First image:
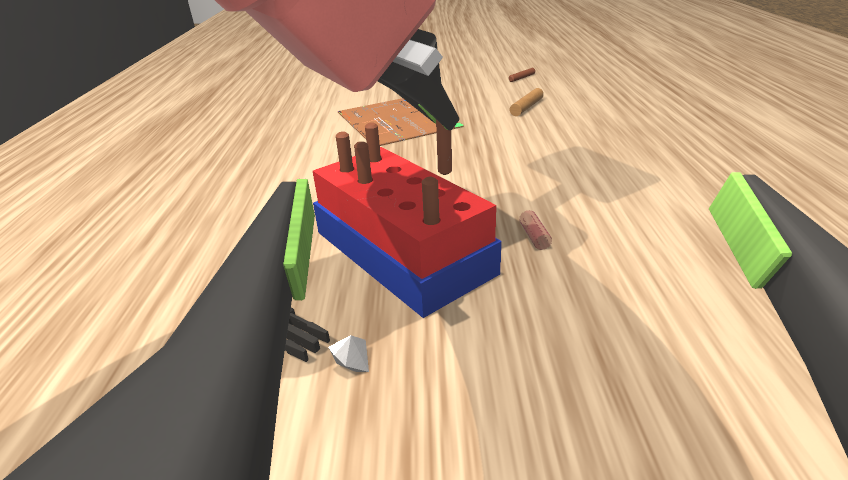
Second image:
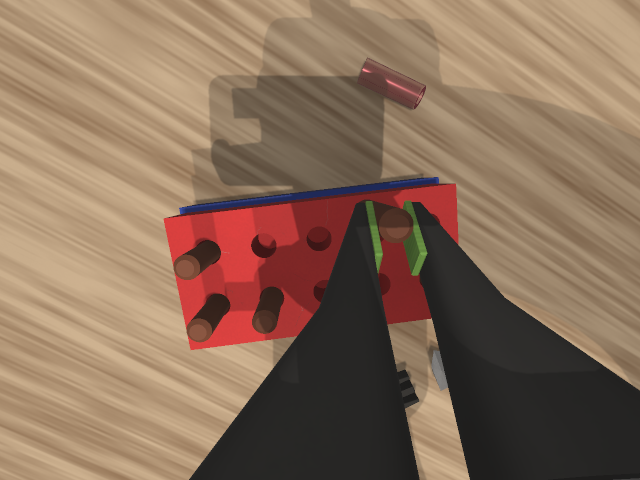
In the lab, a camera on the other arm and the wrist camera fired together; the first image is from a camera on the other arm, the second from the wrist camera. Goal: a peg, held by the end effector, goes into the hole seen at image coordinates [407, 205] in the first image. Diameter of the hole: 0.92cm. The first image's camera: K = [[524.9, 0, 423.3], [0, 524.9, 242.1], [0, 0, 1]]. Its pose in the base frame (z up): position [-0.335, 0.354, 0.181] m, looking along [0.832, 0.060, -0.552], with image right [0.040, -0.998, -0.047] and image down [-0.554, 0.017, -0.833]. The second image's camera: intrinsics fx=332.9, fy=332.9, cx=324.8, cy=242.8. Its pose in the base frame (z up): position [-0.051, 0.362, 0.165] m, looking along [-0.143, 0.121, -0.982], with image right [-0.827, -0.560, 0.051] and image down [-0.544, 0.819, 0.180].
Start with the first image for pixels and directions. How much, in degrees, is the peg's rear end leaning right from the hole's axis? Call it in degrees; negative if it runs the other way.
0.0
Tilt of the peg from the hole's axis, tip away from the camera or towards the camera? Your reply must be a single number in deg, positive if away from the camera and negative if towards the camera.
0.0
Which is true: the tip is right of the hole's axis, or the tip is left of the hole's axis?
right
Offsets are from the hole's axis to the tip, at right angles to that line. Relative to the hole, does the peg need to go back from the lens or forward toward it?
Forward toward the lens, 20.6 mm.
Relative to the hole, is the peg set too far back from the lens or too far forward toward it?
Too far back from the lens, 20.6 mm.
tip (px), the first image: [445, 172]
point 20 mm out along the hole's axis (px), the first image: [404, 171]
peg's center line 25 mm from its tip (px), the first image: [443, 129]
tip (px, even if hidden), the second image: [365, 210]
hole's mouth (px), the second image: [378, 284]
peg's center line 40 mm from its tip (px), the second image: [396, 226]
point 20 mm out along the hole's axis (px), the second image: [391, 303]
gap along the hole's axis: 7.9 mm
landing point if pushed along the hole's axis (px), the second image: [362, 209]
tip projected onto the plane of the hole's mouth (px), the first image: [445, 185]
